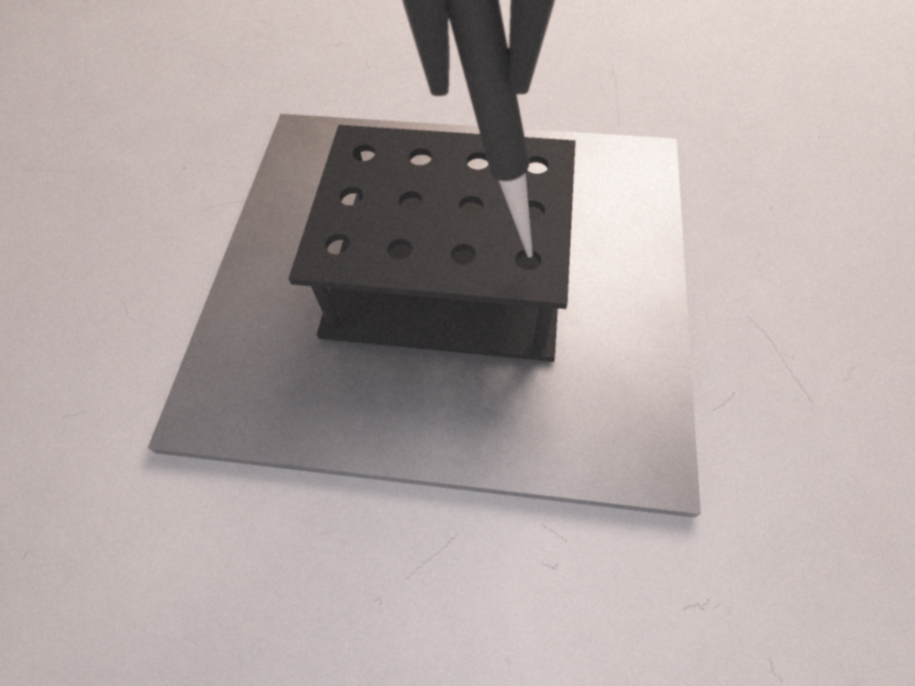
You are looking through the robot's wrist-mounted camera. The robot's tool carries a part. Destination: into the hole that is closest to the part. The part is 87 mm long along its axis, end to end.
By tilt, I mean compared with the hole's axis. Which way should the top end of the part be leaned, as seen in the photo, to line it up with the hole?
Right
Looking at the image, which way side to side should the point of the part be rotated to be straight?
Left
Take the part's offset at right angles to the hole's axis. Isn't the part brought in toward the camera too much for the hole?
Yes
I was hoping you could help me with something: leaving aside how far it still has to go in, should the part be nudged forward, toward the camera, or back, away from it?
back
